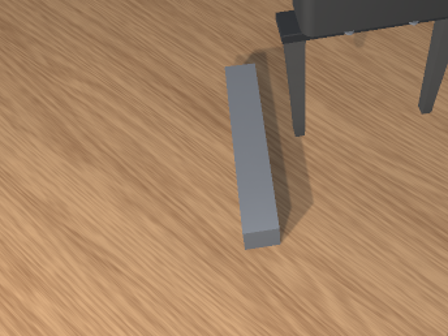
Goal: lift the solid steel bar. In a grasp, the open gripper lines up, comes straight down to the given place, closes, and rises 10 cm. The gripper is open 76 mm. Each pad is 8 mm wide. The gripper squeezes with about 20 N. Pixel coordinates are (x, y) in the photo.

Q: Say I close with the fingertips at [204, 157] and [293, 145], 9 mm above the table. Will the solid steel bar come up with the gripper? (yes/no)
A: yes
